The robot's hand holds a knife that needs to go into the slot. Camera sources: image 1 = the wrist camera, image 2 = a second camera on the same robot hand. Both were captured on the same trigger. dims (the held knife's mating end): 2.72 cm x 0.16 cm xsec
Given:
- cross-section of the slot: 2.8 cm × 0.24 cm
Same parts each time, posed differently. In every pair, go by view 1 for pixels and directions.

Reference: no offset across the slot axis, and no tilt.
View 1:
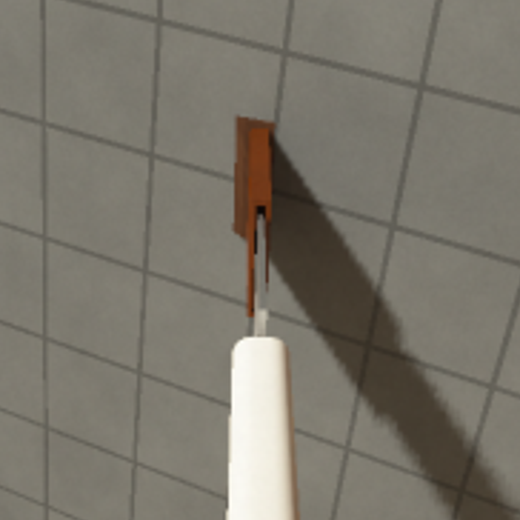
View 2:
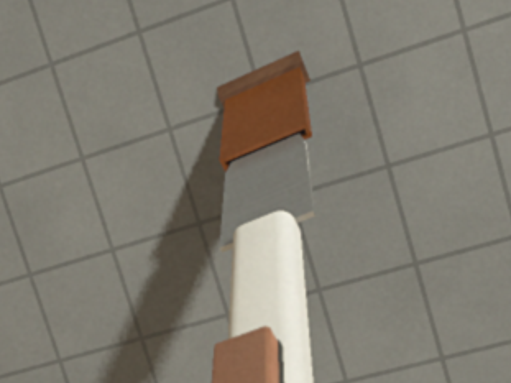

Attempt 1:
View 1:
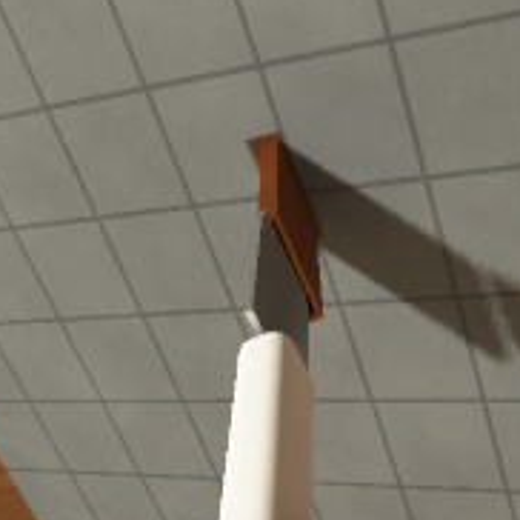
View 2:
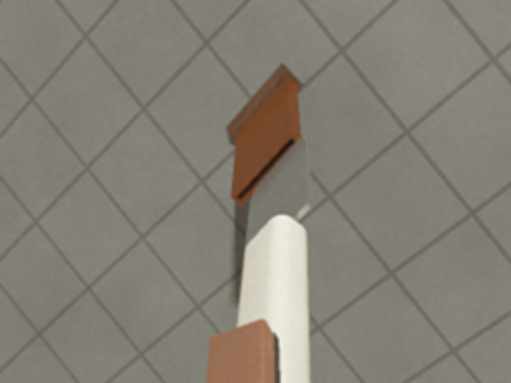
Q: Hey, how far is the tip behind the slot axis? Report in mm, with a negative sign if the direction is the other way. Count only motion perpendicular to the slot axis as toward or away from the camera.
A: -6

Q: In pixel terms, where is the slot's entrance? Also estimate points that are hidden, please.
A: (292, 270)

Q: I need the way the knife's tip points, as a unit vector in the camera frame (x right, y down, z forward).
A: [0.06, -0.58, 0.81]

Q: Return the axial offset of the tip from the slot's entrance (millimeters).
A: 3 mm
